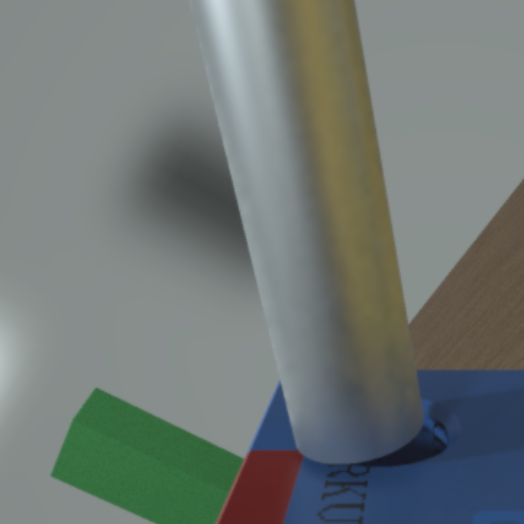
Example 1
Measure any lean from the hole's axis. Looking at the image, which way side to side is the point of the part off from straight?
Right

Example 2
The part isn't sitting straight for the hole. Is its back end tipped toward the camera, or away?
Toward

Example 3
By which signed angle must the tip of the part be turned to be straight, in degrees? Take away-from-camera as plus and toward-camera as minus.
-2.5°

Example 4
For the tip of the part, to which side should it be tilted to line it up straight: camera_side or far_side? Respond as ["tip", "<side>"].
["tip", "camera_side"]

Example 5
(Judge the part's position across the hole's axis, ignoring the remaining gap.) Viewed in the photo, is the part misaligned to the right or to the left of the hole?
Left

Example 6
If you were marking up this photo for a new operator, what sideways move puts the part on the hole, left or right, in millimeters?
Right, 3 mm

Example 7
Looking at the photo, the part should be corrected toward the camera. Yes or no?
No

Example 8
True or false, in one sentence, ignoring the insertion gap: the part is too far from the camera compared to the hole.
False, it is not too far from the camera.

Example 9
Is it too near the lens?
Yes
